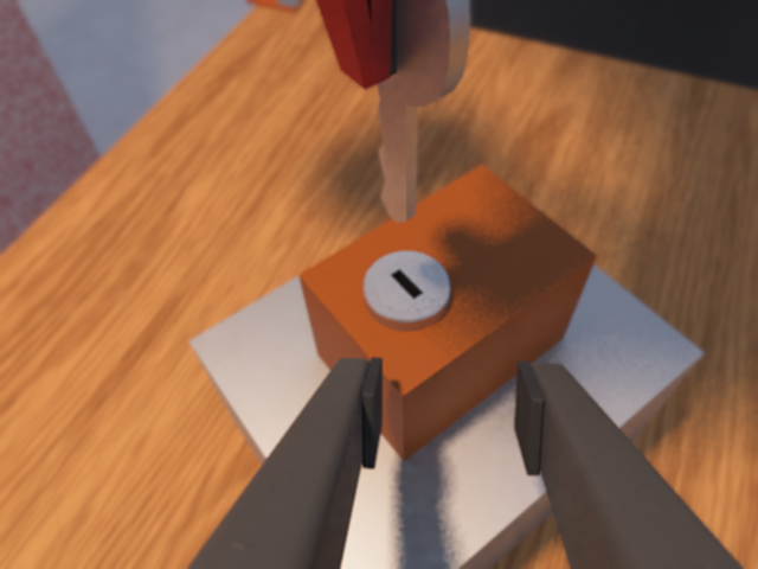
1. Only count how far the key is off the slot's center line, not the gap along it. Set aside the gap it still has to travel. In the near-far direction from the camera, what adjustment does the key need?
Move it farther from the camera.

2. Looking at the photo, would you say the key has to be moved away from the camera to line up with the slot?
Yes

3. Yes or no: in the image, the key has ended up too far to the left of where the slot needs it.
Yes

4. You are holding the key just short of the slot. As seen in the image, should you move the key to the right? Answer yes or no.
Yes
